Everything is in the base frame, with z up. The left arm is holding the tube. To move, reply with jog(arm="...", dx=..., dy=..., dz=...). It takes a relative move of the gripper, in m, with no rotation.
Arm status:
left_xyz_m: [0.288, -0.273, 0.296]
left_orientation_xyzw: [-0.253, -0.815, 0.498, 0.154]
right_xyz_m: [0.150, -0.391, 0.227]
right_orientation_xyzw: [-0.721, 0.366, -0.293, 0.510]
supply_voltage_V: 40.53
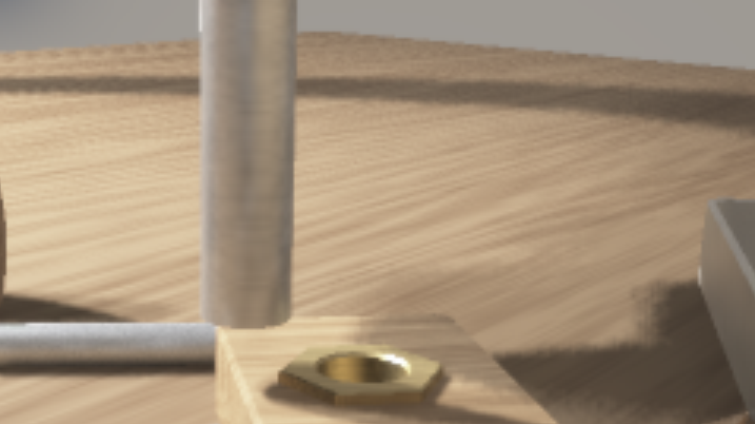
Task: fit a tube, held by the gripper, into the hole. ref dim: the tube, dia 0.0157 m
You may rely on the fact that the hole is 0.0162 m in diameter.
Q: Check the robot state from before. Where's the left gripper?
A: [0.288, -0.273, 0.296]

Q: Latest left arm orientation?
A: [-0.253, -0.815, 0.498, 0.154]
